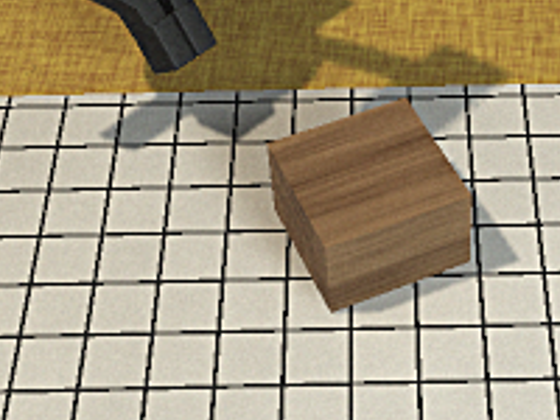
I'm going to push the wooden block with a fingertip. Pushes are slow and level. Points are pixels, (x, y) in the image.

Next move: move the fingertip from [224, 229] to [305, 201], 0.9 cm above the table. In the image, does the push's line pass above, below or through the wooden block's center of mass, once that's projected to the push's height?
Above it

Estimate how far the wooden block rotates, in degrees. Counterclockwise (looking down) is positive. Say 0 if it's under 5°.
-20
